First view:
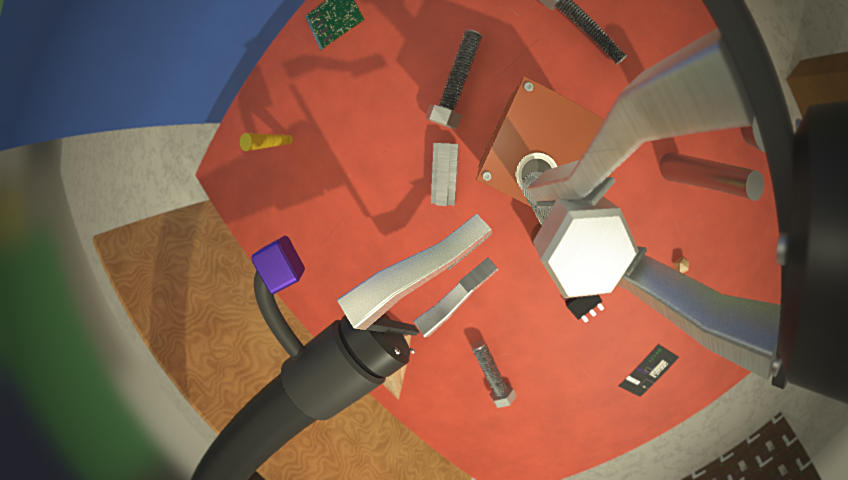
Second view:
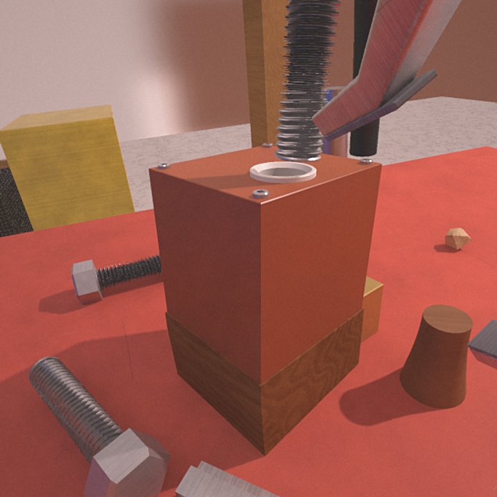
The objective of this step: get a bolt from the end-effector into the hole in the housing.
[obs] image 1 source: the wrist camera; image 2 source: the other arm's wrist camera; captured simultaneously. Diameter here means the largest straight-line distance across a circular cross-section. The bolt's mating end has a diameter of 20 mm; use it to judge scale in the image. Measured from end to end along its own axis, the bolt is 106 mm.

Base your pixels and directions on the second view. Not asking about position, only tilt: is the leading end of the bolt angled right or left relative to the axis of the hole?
left

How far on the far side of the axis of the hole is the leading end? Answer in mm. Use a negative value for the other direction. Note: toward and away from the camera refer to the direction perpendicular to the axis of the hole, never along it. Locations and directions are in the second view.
-3

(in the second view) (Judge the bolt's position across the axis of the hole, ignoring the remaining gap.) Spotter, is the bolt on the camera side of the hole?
Yes

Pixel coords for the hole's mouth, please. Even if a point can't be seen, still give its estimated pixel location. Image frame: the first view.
(537,174)

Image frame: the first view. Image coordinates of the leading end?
(536,186)

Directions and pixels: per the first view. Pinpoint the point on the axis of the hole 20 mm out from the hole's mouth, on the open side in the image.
(543,179)

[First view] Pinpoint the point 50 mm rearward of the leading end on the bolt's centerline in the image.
(555,208)

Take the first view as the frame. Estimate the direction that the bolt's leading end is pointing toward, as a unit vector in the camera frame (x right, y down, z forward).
[0.14, -0.36, 0.92]

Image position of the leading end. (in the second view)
(297,158)

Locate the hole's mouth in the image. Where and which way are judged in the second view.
(282,168)

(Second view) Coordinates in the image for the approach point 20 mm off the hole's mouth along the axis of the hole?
(283,120)

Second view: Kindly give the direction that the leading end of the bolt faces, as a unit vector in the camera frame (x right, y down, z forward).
[-0.04, 0.91, 0.42]

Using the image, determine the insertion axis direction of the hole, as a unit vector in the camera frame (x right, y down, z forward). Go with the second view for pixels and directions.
[0.02, 0.90, 0.43]

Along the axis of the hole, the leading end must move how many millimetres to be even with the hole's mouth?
5 mm

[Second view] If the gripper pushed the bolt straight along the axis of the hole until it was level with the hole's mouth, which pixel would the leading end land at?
(296,170)

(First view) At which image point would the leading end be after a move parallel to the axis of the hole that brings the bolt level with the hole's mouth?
(535,185)
